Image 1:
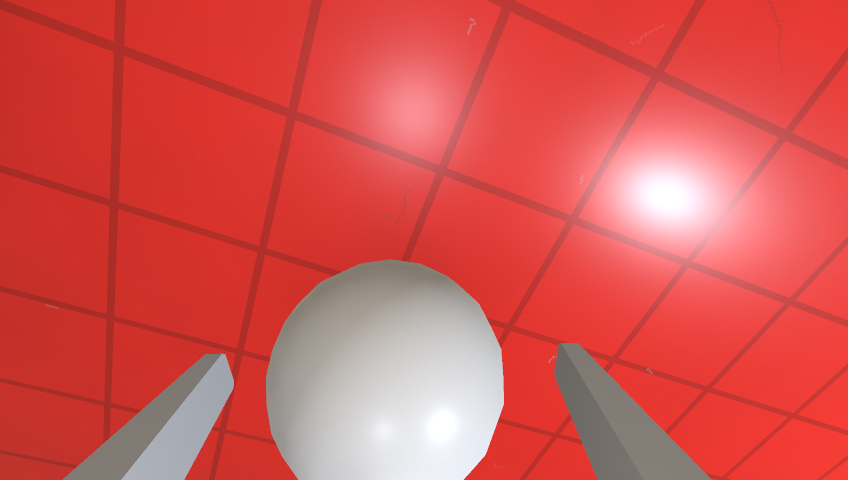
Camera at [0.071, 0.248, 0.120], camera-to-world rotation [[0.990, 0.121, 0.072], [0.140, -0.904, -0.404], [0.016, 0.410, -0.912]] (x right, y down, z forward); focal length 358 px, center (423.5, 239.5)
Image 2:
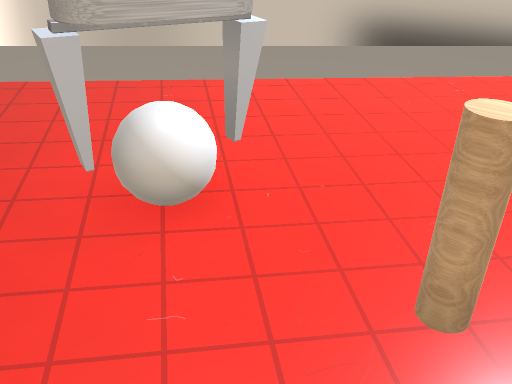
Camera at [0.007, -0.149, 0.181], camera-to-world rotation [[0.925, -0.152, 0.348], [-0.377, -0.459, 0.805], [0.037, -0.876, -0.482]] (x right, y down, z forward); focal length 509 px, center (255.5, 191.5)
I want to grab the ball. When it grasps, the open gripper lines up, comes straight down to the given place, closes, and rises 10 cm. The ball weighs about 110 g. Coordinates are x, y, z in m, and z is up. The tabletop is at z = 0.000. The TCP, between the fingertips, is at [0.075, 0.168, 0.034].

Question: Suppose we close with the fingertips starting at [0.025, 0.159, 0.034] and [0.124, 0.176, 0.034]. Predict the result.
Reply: It's held firmly, and lifts cleanly.
